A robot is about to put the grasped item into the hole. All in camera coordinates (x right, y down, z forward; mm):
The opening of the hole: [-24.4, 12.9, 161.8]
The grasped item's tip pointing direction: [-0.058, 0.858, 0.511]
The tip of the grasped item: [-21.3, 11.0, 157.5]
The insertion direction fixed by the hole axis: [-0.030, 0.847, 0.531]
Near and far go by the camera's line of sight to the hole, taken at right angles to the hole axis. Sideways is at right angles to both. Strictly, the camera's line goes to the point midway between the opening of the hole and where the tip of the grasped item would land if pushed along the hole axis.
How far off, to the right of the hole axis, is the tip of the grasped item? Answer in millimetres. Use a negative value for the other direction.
2.6
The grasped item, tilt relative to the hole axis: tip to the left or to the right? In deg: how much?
2 degrees left
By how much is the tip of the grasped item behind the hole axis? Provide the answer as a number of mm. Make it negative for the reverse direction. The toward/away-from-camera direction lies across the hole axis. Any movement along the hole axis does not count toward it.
-3.1
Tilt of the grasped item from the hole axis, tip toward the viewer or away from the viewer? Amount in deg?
1 degree toward
